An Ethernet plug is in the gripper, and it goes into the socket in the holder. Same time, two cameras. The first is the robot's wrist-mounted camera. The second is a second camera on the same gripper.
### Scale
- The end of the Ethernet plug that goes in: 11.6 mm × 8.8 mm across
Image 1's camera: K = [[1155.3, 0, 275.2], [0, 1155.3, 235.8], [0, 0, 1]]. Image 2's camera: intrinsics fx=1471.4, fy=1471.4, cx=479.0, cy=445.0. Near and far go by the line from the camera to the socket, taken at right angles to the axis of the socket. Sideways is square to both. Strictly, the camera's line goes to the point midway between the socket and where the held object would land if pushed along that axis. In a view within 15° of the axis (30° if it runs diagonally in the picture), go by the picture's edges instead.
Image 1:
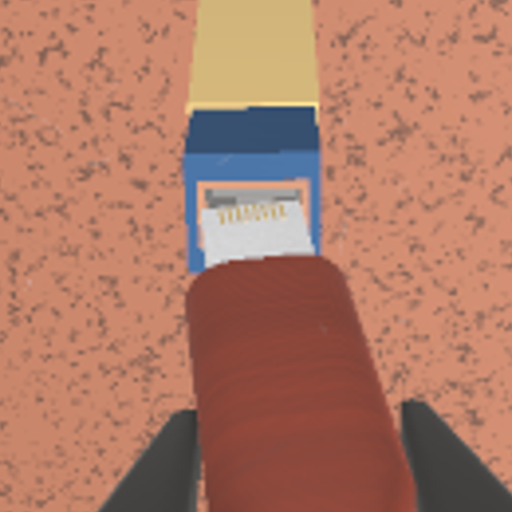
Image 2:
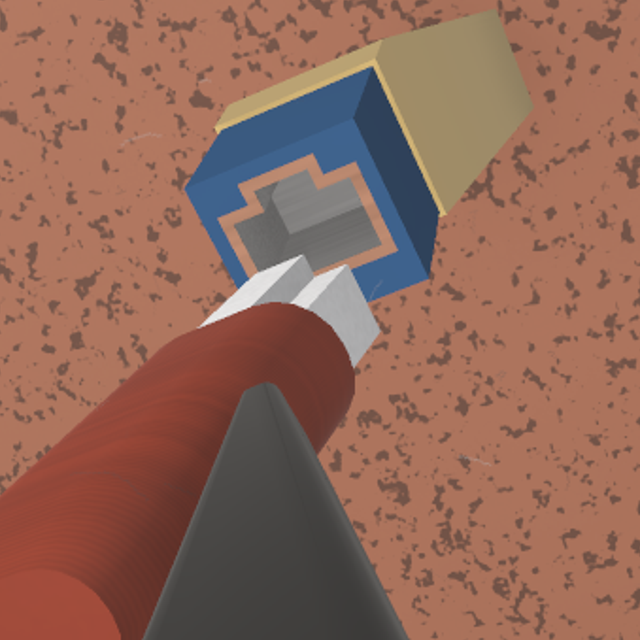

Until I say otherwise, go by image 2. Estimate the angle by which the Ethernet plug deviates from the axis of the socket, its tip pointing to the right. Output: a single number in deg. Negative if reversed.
10.0

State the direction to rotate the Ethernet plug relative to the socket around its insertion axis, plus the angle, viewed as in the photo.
clockwise, 2.2°

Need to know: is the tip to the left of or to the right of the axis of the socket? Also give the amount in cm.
right, 0.3 cm

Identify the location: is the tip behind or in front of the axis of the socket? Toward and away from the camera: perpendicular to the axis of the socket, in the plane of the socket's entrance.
behind
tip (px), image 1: [250, 227]
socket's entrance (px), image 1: [253, 214]
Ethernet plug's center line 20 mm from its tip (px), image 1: [272, 326]
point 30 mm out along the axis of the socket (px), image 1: [250, 326]
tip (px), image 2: [308, 319]
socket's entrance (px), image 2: [307, 234]
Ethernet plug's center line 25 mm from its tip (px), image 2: [207, 434]
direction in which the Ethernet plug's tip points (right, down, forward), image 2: [0.19, -0.41, 0.89]
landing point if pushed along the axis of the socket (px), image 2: [325, 266]
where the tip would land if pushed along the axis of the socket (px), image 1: [252, 188]
